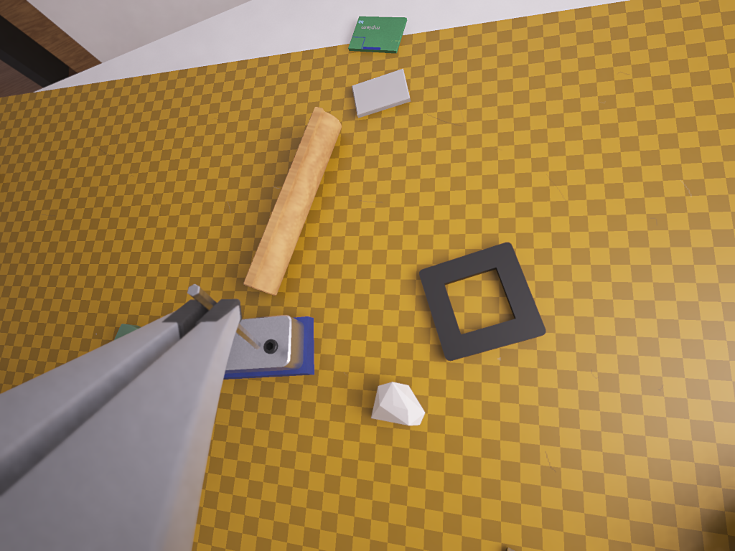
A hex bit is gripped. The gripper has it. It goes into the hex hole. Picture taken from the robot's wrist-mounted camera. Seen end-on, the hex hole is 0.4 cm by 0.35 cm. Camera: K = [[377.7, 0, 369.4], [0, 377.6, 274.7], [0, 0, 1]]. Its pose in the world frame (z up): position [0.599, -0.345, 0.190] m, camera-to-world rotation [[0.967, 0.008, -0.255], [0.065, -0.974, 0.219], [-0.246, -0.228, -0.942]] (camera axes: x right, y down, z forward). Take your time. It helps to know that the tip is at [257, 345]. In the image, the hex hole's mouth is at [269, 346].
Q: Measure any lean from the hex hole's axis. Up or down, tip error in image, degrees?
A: Down 8°
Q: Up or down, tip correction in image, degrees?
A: Up 8°
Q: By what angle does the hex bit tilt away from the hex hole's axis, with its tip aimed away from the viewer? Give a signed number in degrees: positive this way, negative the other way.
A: 14
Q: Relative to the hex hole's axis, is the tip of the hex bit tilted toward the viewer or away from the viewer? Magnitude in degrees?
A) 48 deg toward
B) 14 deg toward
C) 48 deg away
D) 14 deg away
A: D
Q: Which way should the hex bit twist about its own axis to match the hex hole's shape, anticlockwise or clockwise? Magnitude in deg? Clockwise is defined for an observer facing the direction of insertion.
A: Unclear from this view: somewhere between 19 deg clockwise and 16 deg anticlockwise. A closer look or another angle would help.
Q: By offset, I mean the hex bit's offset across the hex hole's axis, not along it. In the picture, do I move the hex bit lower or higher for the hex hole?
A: Move it higher in the picture.
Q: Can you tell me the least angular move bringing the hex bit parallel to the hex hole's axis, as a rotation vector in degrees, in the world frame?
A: [6, -15, 1]
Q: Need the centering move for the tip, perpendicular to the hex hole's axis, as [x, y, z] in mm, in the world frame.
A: [-0.1, 1.3, -0.1]
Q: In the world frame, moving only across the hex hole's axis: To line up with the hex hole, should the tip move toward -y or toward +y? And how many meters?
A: 0.001 m +y
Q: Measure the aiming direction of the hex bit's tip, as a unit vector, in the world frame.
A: [-0.25, -0.18, -0.95]
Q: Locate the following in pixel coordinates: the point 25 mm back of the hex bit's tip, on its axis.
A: [240, 331]
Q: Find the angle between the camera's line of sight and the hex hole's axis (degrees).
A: 30
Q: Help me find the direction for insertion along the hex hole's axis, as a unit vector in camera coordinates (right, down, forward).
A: [0.25, 0.32, 0.91]
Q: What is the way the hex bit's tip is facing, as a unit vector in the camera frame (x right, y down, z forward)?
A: [-0.02, 0.39, 0.92]
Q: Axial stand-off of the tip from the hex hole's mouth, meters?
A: 0.011 m
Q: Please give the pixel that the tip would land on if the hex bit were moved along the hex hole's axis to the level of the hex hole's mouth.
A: [269, 349]
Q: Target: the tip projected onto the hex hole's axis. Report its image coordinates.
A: [257, 342]
